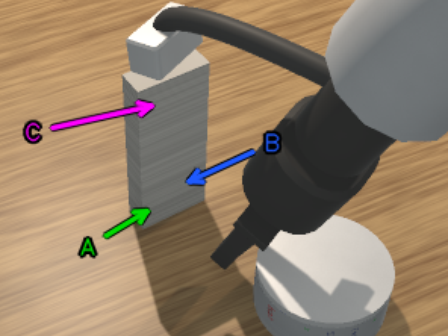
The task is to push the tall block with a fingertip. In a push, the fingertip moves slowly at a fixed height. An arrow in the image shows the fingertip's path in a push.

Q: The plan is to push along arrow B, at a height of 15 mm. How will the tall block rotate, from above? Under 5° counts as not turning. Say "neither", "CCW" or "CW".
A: neither
